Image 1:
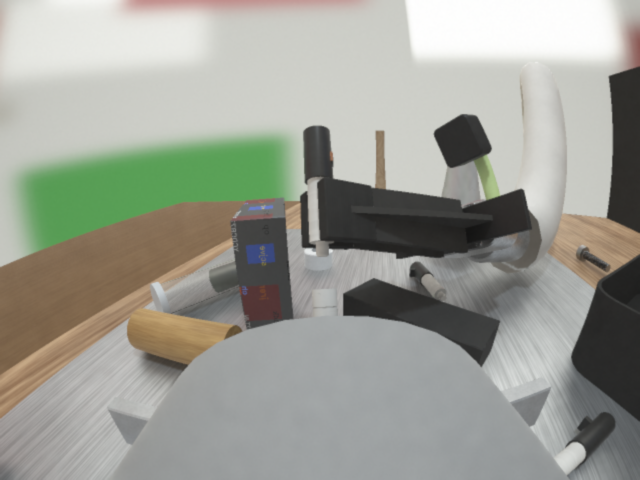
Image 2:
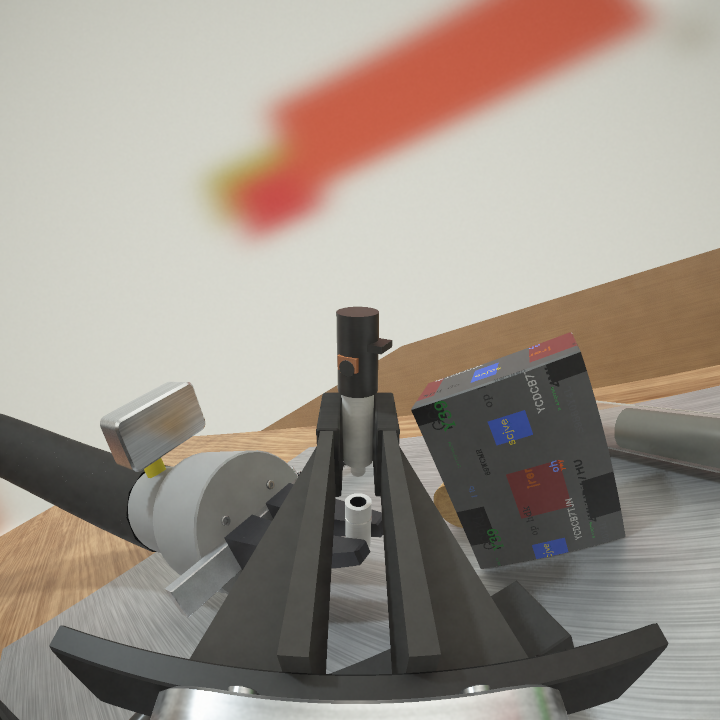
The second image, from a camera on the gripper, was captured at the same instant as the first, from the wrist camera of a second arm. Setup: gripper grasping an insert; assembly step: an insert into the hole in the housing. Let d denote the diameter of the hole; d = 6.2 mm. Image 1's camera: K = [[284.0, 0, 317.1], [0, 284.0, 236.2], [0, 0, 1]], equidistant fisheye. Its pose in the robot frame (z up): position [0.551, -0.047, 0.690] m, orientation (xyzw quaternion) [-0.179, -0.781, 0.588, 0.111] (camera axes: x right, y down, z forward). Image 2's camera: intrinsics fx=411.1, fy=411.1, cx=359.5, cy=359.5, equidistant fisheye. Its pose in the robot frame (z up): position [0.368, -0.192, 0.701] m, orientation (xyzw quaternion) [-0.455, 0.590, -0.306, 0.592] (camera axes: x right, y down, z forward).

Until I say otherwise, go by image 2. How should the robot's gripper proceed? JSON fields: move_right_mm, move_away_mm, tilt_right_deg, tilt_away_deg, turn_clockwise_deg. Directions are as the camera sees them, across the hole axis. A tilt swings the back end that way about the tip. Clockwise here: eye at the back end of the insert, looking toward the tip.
{"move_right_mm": 0.0, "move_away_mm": 0.0, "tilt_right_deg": 0, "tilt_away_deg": 0, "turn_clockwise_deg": 0}
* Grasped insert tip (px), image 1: (322, 256)
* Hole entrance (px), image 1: (324, 289)
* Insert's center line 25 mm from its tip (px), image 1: (320, 200)
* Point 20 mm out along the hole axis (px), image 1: (322, 242)
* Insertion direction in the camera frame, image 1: [0.04, 0.98, -0.20]
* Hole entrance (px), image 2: (358, 501)
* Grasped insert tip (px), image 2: (358, 473)
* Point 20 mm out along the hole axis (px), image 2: (358, 459)
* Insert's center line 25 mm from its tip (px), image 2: (357, 413)
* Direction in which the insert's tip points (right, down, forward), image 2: [0.00, 0.94, 0.35]
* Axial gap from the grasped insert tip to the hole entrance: 13.9 mm
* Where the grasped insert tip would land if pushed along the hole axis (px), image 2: (358, 501)
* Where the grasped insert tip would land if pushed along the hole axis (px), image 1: (324, 289)
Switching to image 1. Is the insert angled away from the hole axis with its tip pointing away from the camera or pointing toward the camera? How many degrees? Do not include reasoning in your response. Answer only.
0°
